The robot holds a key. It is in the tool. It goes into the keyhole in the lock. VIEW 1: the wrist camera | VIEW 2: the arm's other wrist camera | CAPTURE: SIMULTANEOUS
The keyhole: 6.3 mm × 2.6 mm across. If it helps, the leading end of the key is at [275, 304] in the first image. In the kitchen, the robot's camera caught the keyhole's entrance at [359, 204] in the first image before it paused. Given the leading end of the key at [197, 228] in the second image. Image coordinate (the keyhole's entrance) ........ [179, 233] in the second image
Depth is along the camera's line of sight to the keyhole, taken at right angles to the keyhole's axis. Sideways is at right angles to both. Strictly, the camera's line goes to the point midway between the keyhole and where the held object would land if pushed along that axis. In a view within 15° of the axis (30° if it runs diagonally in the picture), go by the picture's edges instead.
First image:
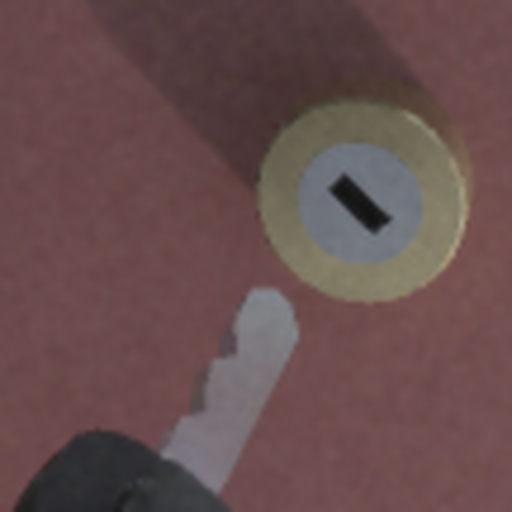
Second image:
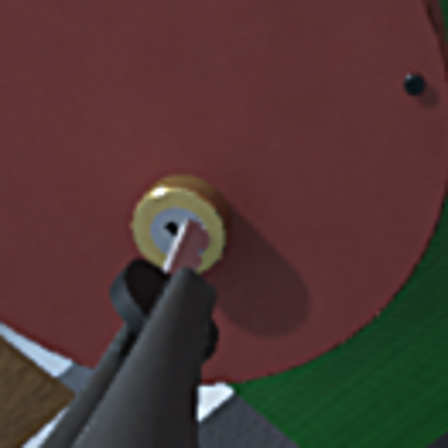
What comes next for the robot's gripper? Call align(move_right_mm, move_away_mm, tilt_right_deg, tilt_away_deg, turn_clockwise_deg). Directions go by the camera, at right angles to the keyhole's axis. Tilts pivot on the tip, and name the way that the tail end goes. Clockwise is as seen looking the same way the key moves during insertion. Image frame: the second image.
align(-2.9, 8.7, -2, 7, 0)
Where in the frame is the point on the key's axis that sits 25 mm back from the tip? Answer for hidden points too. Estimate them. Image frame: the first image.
[200, 443]
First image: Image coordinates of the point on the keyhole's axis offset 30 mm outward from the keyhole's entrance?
[312, 326]
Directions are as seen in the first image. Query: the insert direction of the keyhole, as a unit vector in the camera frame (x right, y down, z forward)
[0.04, -0.50, 0.86]
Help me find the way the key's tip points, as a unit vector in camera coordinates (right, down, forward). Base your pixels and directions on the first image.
[0.13, -0.57, 0.81]
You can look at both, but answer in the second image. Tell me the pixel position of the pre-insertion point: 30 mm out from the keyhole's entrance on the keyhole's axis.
[143, 299]
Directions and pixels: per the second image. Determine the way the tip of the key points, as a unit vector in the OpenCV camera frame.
[-0.06, -0.43, 0.90]
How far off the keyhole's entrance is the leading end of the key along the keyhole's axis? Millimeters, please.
11 mm
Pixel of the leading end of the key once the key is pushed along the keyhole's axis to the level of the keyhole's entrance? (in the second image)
[208, 207]
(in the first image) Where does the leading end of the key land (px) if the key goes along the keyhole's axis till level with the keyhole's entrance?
[293, 263]
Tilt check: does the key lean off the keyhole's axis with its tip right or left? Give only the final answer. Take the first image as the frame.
Right
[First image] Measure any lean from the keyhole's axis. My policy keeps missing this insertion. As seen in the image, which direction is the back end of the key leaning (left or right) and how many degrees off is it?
Left, 3 degrees
